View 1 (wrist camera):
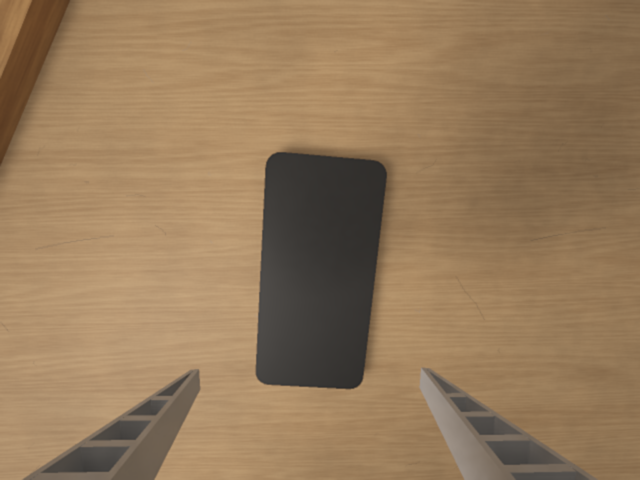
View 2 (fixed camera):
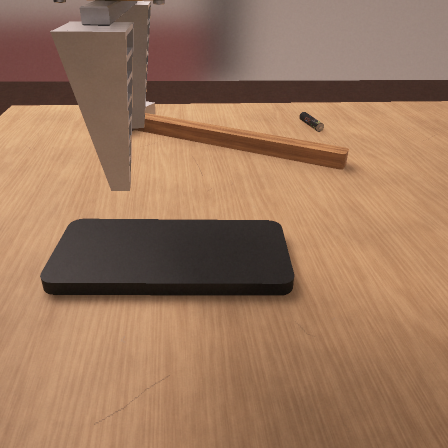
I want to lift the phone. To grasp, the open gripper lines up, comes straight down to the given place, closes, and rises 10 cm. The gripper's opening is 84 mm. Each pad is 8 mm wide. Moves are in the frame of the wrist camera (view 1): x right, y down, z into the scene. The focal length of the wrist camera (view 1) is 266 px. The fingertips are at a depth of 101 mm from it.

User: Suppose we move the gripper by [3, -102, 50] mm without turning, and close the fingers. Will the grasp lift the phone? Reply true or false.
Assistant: false

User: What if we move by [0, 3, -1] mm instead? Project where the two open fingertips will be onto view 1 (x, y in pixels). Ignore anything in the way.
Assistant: [199, 389] and [420, 387]

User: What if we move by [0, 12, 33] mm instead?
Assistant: [229, 369] and [396, 368]
